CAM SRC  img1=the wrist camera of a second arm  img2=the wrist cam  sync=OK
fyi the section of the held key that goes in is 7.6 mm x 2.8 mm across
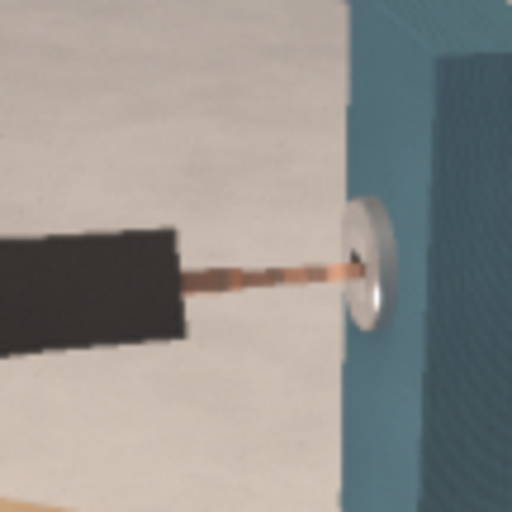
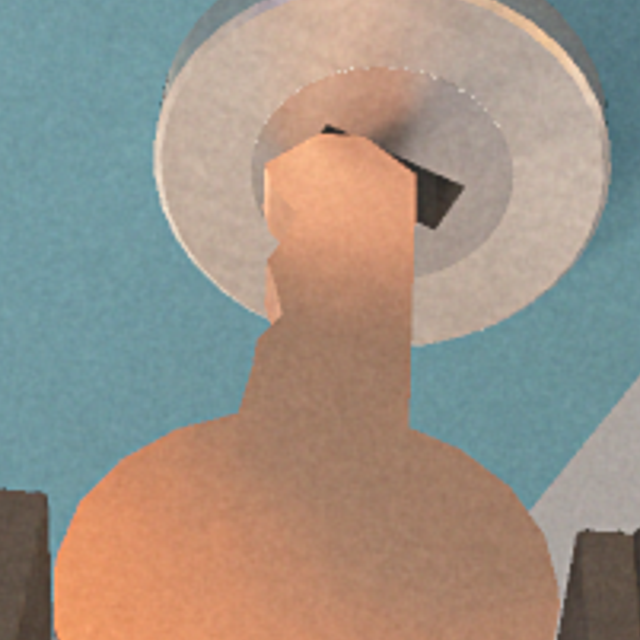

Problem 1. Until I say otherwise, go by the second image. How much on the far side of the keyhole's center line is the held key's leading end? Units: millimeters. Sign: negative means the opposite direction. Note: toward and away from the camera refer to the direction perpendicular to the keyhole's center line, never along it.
-1.3
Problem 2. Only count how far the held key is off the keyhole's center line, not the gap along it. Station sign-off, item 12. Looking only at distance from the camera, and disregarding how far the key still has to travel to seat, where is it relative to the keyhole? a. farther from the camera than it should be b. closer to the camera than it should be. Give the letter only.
b
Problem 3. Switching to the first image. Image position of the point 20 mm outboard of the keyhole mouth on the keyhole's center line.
[246, 273]
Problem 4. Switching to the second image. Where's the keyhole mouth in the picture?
[381, 177]
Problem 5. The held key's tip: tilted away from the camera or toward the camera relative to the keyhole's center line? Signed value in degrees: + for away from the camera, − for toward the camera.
0
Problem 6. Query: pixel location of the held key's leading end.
[340, 157]
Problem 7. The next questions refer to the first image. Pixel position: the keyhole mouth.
[358, 264]
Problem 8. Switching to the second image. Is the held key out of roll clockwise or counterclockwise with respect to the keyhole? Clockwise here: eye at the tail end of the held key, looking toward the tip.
Counterclockwise
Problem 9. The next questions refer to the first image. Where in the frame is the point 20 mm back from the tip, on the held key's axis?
[249, 279]
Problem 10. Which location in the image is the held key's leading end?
[361, 270]
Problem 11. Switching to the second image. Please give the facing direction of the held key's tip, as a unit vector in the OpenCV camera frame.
[0.03, -0.61, 0.79]
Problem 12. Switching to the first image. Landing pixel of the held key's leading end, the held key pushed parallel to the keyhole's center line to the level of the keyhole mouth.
[362, 270]
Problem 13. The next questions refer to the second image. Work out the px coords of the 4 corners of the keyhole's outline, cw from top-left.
[326, 123], [465, 186], [435, 230], [297, 168]
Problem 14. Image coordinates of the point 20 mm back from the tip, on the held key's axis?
[320, 421]
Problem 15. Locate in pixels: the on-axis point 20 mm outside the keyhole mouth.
[369, 440]
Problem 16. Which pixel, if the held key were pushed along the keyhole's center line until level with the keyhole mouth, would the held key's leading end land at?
[341, 155]
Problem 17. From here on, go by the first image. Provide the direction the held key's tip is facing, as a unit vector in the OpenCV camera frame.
[0.90, -0.10, 0.43]
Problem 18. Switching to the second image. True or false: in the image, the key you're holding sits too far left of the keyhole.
True
